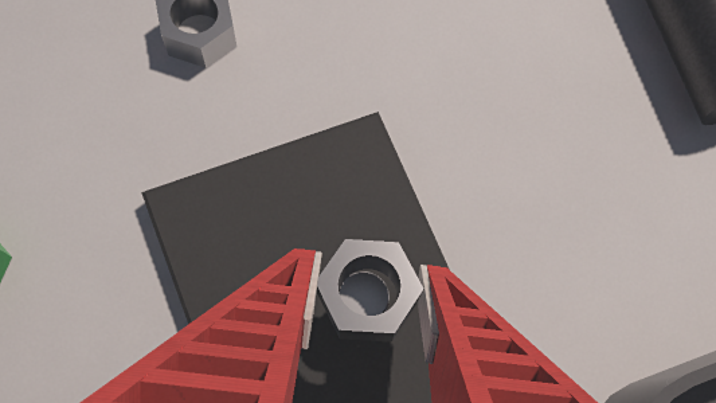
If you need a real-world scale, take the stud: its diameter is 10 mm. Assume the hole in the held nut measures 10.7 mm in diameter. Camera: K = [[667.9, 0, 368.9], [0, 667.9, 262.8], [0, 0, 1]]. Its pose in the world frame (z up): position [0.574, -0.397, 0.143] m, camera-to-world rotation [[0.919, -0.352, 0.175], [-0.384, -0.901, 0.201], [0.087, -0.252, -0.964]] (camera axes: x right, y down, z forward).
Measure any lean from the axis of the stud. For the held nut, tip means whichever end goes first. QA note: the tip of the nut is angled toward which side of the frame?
Right
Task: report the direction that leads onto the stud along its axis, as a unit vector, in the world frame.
[0.00, 0.00, -1.00]
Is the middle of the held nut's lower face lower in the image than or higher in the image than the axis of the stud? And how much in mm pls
0.6 mm lower
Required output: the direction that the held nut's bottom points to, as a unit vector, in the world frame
[0.04, -0.06, -1.00]
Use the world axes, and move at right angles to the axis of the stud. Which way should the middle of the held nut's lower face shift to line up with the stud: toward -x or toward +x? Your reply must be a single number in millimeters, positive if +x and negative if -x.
-0.3
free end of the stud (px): (363, 296)
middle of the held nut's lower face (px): (367, 297)
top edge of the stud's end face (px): (363, 271)
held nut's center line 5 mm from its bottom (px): (368, 290)
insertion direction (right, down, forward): [-0.09, 0.25, 0.96]
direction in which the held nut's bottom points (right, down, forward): [-0.03, 0.29, 0.96]
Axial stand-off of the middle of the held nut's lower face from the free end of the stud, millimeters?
Can't tell exactly when looking along the axis: roughly 0 to 6 mm. A side view would help.
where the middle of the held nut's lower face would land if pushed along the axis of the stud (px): (367, 299)
